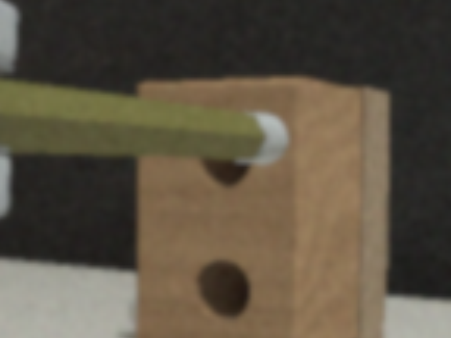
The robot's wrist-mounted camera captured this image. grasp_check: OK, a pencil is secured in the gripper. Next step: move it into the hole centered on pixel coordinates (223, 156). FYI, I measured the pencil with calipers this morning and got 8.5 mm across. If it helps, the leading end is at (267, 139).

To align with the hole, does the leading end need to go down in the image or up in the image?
Down
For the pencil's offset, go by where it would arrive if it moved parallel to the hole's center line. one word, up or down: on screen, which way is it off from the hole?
up
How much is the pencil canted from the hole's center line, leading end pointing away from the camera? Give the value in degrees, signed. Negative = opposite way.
0
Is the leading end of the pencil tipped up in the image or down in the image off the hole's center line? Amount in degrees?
0°
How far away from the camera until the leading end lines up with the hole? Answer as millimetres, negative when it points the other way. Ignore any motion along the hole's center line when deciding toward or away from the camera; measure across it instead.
13.5
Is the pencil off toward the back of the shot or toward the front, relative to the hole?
Toward the front
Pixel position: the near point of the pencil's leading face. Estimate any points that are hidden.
(284, 140)
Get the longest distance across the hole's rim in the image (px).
63 px
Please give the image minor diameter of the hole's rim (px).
56 px
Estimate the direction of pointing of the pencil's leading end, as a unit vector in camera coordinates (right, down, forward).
[0.49, -0.04, 0.87]
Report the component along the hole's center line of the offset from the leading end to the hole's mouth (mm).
10.9 mm
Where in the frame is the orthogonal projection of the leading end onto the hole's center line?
(197, 155)
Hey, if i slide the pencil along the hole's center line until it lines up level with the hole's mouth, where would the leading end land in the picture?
(290, 141)
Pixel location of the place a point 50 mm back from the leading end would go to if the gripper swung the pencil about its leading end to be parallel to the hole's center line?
(111, 128)
